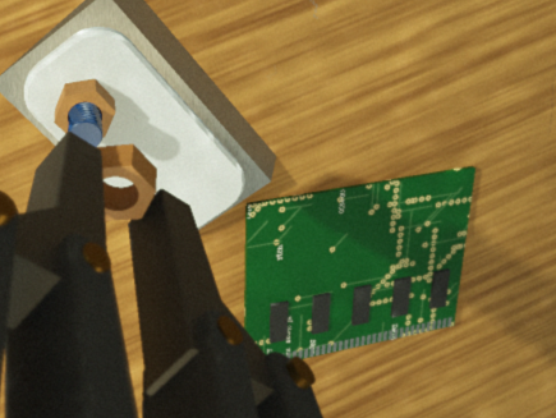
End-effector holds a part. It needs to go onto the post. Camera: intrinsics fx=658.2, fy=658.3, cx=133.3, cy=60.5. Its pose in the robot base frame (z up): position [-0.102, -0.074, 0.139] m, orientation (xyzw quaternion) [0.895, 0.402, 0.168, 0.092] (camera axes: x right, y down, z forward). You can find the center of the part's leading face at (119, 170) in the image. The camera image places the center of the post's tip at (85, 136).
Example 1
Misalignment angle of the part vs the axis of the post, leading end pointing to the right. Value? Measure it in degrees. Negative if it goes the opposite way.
+8
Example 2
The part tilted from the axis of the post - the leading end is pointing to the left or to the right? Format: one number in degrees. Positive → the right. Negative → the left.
+8
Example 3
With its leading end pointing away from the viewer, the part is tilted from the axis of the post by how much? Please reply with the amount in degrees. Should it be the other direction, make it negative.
-5
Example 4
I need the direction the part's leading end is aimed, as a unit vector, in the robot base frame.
[0.02, 0.35, -0.94]
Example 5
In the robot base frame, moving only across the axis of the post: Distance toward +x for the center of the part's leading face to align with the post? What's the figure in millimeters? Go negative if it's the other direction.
-0.8
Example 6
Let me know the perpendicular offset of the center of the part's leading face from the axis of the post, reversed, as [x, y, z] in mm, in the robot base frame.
[-0.8, -7.5, -1.5]
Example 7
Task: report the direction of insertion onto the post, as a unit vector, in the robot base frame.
[0.00, 0.19, -0.98]
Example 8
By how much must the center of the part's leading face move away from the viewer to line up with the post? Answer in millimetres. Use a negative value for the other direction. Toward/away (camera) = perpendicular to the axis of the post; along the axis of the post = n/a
+3.9
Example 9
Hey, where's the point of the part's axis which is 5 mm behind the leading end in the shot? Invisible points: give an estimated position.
(117, 187)
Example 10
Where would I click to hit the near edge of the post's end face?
(84, 121)
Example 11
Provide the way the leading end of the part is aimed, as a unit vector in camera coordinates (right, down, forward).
[0.06, -0.50, 0.86]
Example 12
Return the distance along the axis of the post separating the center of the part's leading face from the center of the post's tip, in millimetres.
19.8 mm
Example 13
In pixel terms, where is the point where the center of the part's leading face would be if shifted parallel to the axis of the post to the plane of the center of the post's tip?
(114, 119)
